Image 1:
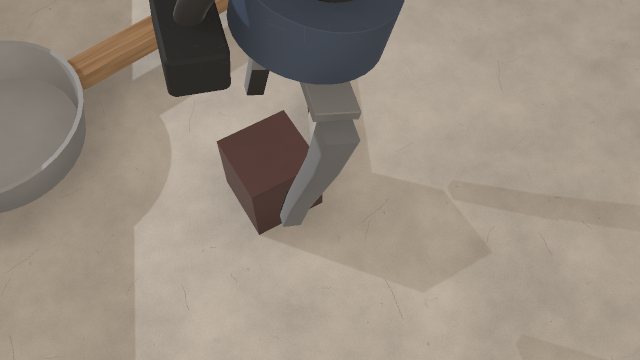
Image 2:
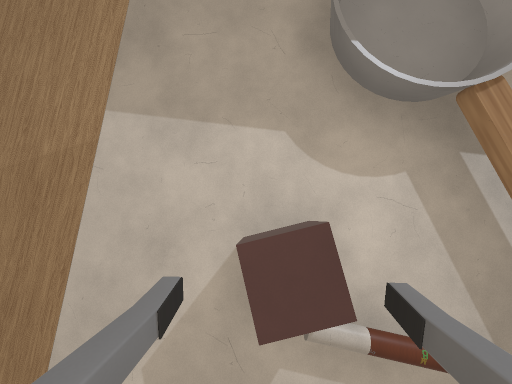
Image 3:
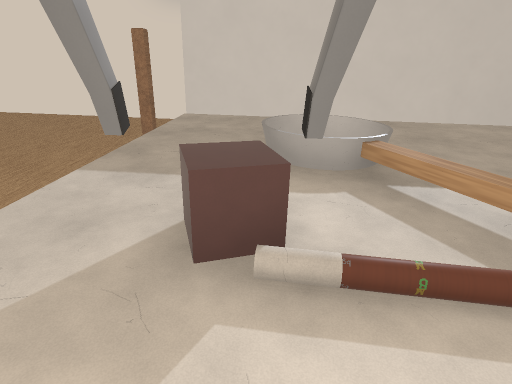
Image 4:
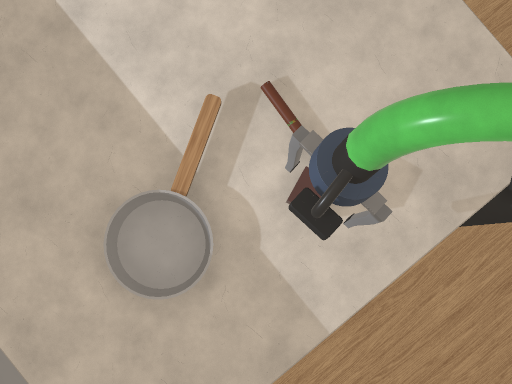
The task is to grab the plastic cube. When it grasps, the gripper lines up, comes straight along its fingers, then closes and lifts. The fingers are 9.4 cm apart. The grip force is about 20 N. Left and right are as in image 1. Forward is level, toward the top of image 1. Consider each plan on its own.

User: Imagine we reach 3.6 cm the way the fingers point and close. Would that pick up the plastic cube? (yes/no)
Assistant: yes

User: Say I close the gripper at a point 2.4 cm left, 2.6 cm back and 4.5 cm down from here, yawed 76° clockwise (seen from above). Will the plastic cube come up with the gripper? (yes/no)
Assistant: no

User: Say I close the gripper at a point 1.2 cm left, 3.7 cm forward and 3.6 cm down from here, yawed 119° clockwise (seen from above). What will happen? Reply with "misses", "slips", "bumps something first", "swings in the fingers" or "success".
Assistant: slips

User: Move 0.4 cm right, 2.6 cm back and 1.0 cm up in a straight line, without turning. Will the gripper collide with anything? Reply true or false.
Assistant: false

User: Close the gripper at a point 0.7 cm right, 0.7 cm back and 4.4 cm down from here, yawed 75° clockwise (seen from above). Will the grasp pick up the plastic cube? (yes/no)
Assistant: yes

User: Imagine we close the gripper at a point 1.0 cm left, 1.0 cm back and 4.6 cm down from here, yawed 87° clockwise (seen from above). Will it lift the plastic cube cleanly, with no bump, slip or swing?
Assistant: Yes

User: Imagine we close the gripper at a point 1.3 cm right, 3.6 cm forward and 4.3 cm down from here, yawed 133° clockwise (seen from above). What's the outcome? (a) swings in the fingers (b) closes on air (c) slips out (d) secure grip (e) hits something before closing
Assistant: c

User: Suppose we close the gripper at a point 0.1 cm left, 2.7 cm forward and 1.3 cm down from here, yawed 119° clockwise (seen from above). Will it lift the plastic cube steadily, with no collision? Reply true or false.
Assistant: false

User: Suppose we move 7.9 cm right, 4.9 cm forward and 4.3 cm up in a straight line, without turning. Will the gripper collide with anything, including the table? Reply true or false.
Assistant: false

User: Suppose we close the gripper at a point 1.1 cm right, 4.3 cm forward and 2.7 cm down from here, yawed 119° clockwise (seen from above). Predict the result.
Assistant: It slips out as the fingers close.

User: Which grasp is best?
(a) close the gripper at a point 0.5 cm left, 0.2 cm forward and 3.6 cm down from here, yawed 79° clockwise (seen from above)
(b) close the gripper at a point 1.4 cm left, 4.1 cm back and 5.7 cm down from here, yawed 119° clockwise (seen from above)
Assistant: (a)
